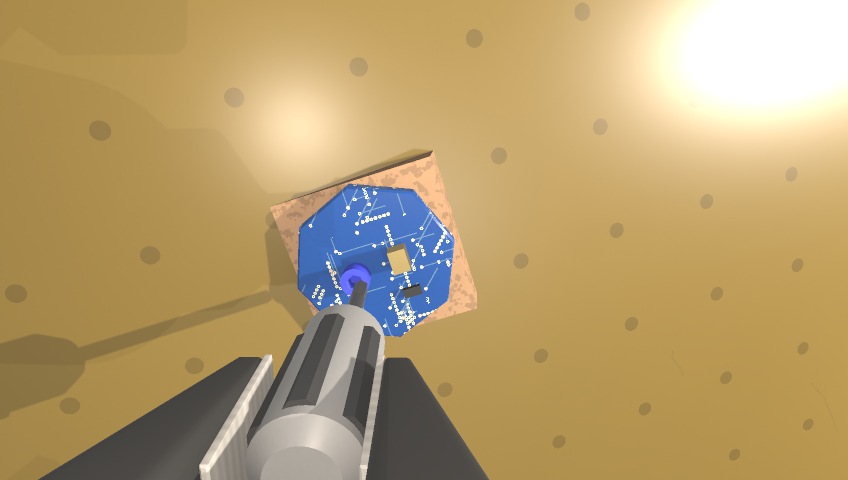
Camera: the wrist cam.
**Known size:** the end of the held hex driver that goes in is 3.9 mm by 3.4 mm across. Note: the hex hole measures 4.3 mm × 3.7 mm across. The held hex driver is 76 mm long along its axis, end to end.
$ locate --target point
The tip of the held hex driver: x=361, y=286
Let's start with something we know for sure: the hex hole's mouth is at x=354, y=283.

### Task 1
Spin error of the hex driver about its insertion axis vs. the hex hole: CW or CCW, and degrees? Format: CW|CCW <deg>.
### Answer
CW 18

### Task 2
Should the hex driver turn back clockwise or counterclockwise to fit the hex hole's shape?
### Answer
counterclockwise

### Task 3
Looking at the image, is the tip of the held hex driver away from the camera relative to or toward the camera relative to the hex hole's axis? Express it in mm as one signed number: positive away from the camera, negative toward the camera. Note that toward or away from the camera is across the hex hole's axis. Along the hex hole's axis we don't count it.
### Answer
-0.8

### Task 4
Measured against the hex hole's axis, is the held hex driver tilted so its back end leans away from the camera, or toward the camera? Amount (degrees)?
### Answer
1 degree toward

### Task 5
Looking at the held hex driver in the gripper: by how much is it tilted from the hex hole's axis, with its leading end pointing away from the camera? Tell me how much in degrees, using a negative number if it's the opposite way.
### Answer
1

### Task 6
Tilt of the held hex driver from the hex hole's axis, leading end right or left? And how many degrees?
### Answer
0 degrees
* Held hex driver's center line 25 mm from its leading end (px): x=349, y=324
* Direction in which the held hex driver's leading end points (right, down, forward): [0.00, -0.26, 0.96]
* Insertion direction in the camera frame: [0.00, -0.28, 0.96]
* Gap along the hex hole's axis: 3.0 mm
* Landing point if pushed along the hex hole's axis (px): x=362, y=282
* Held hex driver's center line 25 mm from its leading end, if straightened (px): x=350, y=325
